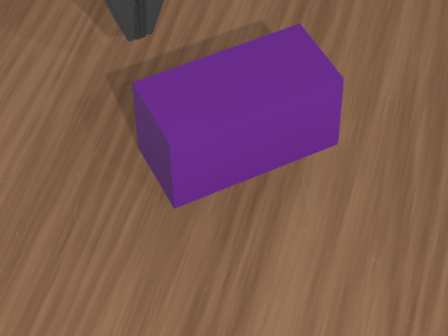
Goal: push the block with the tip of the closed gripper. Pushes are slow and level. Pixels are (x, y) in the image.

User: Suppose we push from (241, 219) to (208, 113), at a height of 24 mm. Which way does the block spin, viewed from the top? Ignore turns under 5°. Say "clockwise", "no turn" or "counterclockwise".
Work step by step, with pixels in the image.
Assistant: In the image, it goes mostly up.
The center of mass is at (238, 114). Projected to the push's height, it's at (238, 107).
The push's line passes left of the center of mass.
Pushing up, left of the center of mass, turns it clockwise.
Answer: clockwise
